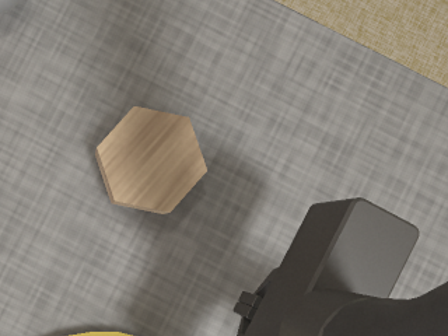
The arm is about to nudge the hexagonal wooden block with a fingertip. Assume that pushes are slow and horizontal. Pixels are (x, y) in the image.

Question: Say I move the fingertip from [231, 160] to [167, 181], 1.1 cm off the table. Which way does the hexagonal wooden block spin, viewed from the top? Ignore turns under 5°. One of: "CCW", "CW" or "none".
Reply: CW
